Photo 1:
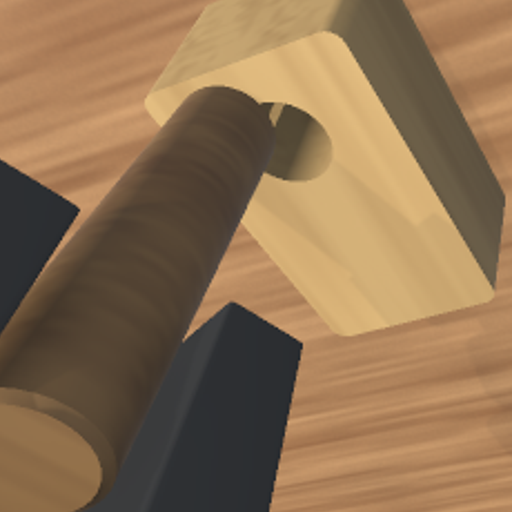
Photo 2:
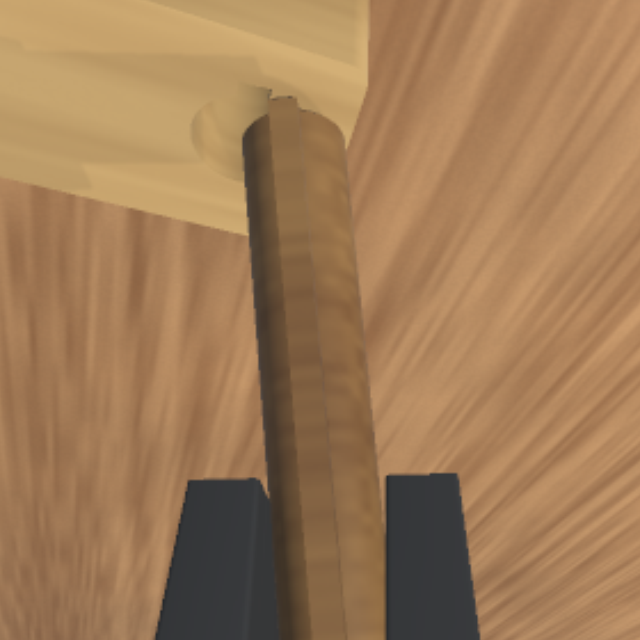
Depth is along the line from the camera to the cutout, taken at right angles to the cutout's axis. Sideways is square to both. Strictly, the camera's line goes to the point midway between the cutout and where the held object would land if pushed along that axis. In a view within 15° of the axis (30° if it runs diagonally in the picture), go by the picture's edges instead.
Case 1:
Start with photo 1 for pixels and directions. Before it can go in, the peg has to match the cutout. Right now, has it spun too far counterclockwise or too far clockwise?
counterclockwise
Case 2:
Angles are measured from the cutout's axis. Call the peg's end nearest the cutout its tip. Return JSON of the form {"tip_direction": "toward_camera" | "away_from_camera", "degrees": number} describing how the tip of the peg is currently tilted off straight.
{"tip_direction": "away_from_camera", "degrees": 15.1}
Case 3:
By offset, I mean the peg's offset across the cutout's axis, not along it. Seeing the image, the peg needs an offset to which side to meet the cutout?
The right
